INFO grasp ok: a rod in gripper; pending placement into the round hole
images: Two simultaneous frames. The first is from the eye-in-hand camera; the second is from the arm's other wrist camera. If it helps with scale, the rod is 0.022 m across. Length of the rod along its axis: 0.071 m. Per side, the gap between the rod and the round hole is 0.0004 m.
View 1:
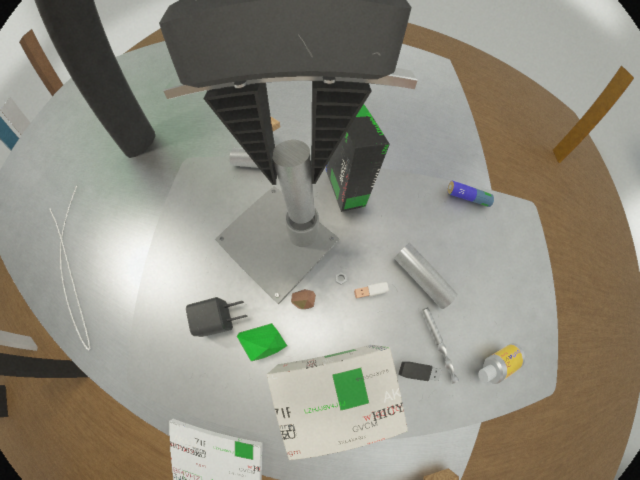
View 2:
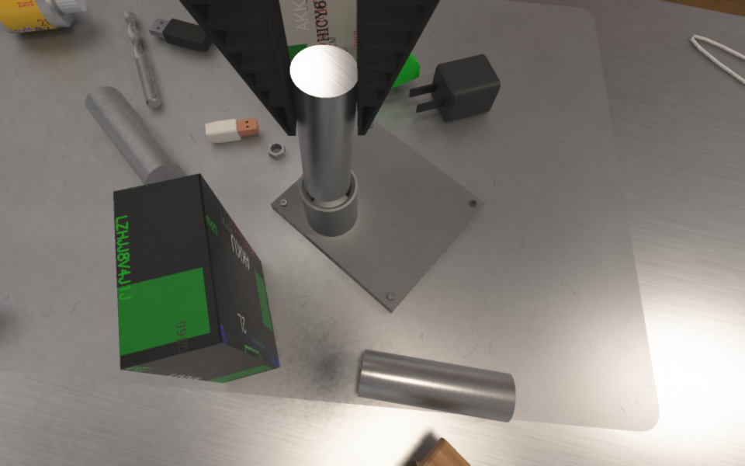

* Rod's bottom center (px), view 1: (301, 211)
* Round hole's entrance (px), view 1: (301, 217)
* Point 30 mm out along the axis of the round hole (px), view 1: (300, 198)
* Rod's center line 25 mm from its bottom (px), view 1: (298, 195)
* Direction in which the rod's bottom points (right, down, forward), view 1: [0.02, 0.38, 0.93]
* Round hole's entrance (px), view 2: (328, 185)
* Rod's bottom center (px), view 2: (327, 181)
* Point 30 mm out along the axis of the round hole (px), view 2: (323, 150)
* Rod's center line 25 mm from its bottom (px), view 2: (326, 151)
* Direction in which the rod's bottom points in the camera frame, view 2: [-0.09, 0.39, 0.92]
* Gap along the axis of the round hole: 6.7 mm
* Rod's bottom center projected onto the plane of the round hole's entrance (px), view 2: (328, 188)
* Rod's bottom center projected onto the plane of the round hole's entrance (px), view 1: (301, 215)
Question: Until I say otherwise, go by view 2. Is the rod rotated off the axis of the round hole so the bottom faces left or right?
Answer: Left
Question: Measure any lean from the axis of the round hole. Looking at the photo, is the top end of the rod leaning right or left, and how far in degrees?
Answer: Right, 3°
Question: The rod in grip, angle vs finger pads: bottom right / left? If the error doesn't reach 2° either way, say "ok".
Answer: Left
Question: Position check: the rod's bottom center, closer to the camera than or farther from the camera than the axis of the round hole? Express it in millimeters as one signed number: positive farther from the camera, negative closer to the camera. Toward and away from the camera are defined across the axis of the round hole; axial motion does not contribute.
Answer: -1.7
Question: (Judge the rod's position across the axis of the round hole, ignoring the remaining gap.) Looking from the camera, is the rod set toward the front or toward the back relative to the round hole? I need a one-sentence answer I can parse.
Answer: It is set toward the front.
